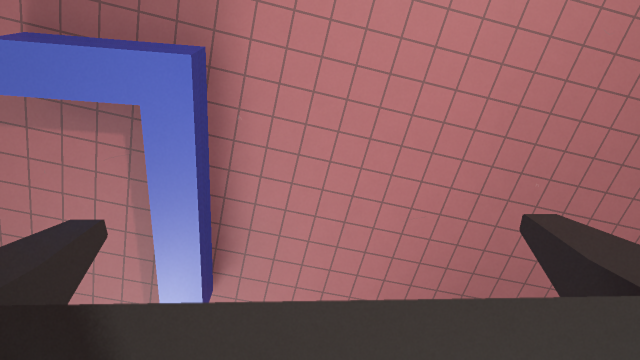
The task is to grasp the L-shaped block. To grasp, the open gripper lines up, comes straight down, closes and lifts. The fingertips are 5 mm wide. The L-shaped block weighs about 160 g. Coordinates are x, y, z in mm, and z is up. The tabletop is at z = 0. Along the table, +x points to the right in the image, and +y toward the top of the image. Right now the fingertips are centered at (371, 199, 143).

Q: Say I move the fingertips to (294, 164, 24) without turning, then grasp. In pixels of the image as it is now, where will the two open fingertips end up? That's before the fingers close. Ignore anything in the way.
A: (75, 168) and (266, 166)

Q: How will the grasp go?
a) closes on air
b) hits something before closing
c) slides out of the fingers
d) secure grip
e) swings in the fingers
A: d
